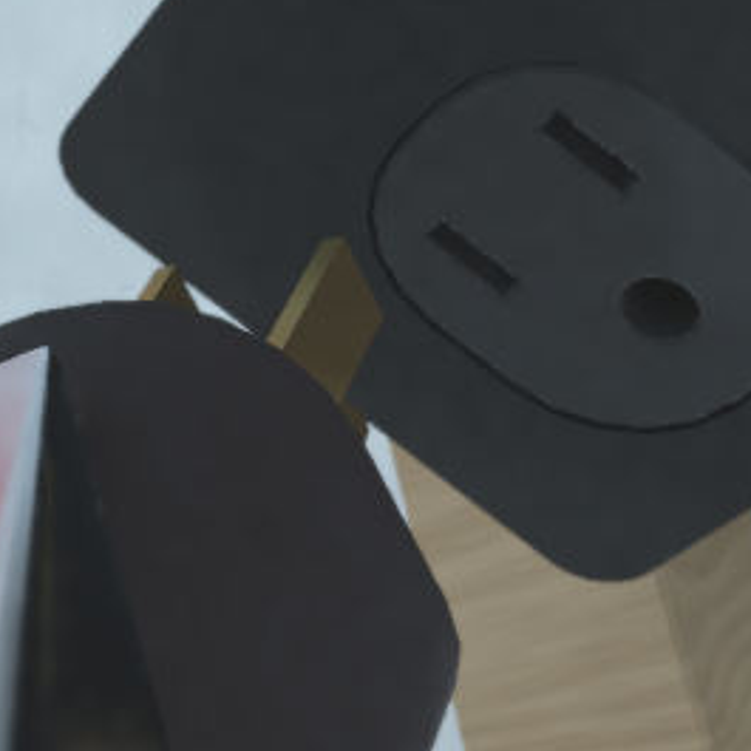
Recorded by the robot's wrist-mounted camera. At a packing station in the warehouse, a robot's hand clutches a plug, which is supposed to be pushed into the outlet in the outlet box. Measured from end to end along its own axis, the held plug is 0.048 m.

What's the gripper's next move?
Turn the plug 31° counterclockwise, as seen from its tail end. Shift the plug 14.4 mm right and 7.5 mm toward the camera. Then guide it straight in.
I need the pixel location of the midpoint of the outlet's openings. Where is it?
[588, 258]
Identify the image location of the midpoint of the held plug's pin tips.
[301, 349]
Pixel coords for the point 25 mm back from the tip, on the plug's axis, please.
[152, 630]
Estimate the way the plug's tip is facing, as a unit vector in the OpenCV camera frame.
[0.40, -0.57, 0.72]
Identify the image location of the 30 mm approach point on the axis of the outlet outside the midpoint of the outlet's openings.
[465, 585]
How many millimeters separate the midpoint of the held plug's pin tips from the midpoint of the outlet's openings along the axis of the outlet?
11.5 mm
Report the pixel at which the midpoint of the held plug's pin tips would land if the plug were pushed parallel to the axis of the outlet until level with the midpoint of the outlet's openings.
[356, 246]
